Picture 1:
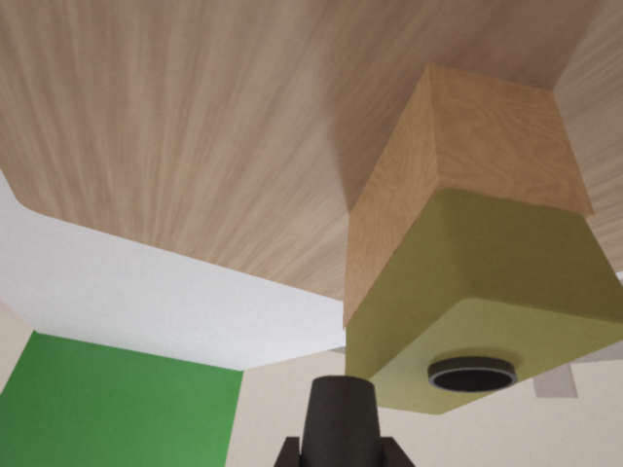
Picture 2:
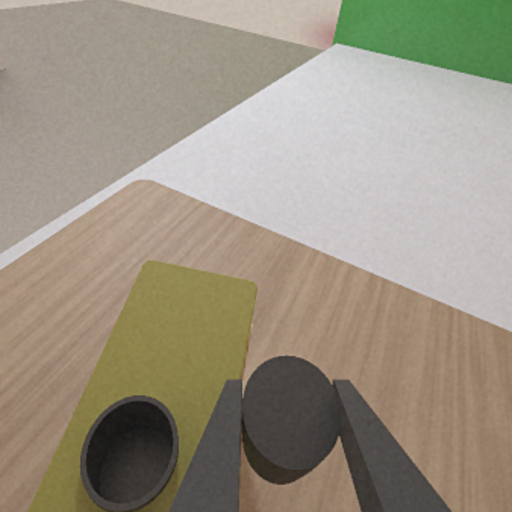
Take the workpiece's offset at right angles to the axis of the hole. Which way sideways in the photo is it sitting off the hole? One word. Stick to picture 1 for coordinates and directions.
left
